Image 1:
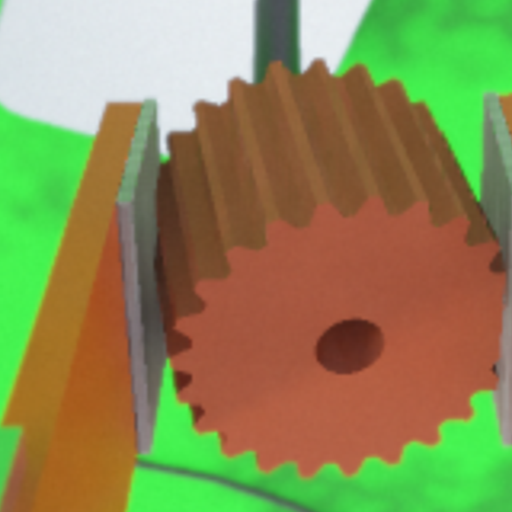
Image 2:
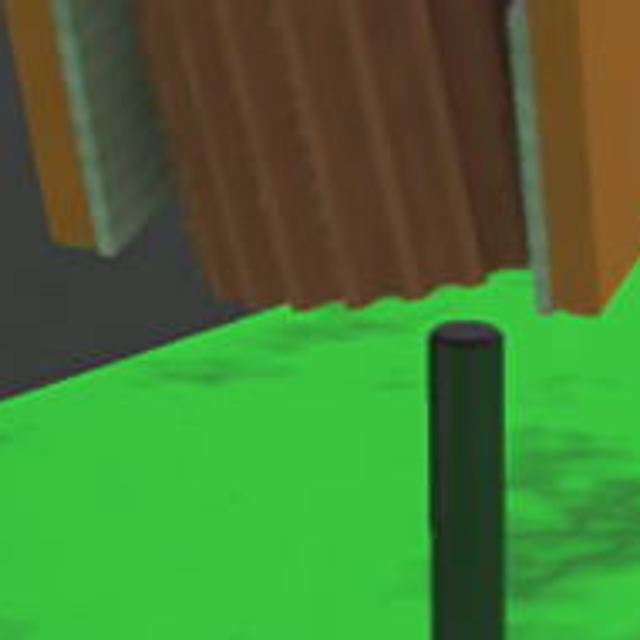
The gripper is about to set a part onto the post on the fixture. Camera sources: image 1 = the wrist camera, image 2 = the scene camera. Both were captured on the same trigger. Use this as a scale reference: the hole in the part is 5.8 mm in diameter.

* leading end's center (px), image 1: (300, 194)
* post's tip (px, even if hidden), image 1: (276, 165)
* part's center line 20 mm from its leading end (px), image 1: (344, 329)
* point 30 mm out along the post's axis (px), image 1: (274, 397)
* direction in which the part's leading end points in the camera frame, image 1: [-0.20, -0.52, 0.83]
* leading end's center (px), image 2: (418, 231)
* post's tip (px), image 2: (465, 329)
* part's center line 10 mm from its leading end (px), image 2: (385, 85)
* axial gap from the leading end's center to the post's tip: 7.1 mm
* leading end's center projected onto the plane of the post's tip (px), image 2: (419, 334)
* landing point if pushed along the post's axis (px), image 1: (300, 146)
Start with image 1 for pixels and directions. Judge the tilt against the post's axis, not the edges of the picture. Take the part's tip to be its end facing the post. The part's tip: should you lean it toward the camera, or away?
toward
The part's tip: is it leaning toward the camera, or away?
away
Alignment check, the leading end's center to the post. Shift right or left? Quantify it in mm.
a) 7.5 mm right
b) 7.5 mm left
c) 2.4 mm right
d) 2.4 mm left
d
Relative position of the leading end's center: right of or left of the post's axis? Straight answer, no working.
right
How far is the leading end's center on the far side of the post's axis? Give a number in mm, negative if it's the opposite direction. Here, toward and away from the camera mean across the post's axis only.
-2.4
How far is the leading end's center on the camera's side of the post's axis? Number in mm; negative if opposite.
+2.4
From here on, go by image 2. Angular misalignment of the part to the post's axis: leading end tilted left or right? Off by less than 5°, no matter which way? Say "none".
right
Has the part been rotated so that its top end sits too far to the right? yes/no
no
